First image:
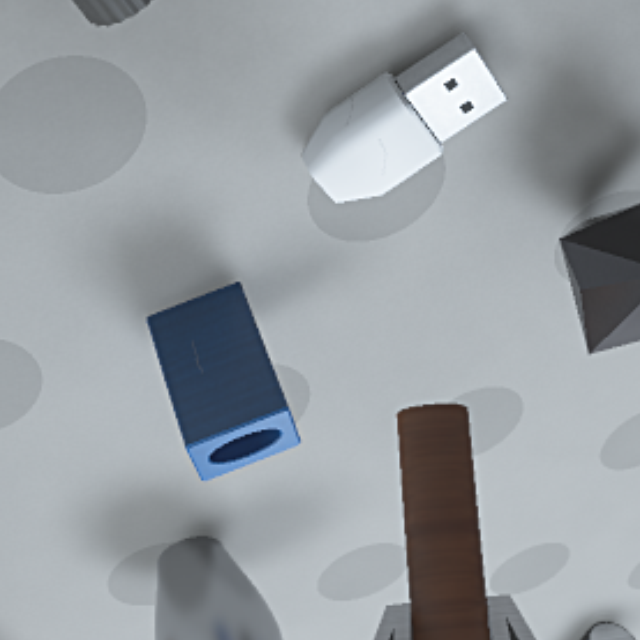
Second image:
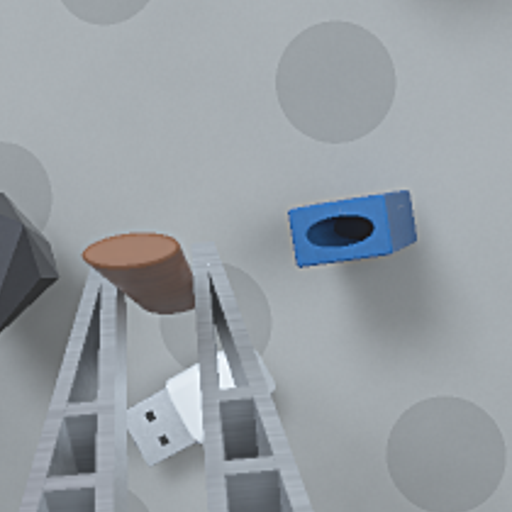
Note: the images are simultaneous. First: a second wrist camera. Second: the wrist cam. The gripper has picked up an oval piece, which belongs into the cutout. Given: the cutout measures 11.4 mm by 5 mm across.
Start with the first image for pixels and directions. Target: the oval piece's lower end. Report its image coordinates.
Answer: (432, 408)
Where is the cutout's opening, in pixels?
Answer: (245, 446)
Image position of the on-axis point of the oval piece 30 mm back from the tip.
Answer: (449, 614)
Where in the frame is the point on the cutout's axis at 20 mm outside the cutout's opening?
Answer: (284, 555)
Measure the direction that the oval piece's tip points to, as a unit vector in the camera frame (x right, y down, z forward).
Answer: [-0.09, -0.90, 0.42]
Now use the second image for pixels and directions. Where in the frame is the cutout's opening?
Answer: (339, 231)
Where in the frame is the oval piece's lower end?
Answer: (172, 303)
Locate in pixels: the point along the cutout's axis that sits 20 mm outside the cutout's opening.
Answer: (311, 240)
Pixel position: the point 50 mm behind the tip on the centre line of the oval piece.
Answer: (149, 273)
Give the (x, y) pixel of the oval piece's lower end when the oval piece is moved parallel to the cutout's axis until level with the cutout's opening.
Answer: (194, 295)
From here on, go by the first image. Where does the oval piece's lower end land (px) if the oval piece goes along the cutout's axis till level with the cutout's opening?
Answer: (405, 354)
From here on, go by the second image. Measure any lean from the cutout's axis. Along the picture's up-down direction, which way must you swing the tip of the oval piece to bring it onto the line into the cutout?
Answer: Upward
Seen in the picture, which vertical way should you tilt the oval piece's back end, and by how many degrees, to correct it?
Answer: Down, 5°
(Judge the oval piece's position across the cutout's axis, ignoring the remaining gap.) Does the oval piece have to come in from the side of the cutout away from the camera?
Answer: Yes
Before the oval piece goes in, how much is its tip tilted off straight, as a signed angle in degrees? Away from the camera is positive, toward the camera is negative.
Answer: +19°
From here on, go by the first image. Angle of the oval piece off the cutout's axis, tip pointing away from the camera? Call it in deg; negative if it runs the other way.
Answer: -8
